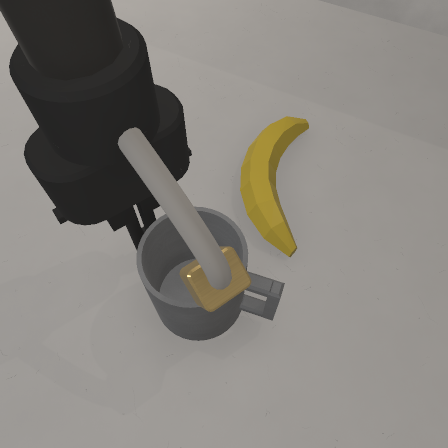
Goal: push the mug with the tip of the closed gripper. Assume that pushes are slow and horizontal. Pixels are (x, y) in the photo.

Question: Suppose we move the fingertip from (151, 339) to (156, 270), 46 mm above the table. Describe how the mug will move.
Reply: It slides, and turns clockwise by about 40° (seen from above).
